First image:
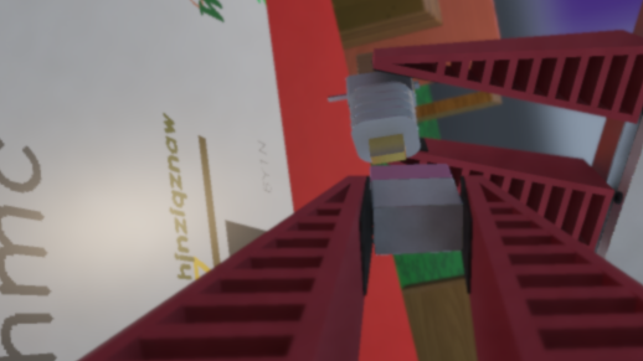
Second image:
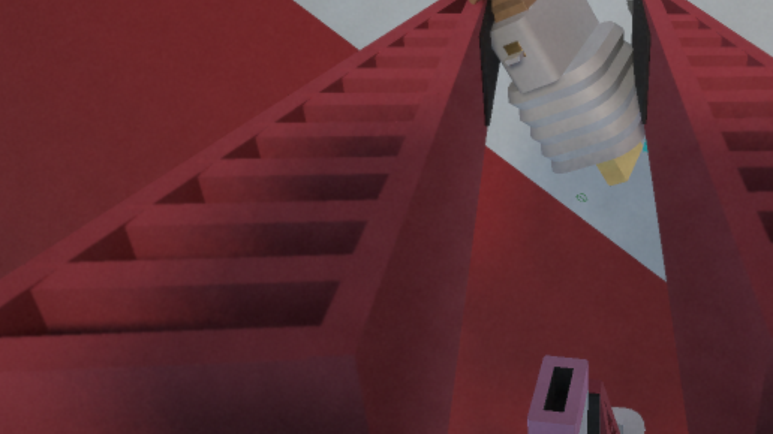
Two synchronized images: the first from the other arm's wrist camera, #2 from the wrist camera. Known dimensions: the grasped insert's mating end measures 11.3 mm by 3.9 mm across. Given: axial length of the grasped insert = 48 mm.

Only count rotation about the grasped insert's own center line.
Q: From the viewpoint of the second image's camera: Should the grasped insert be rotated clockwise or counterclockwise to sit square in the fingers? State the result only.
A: counterclockwise
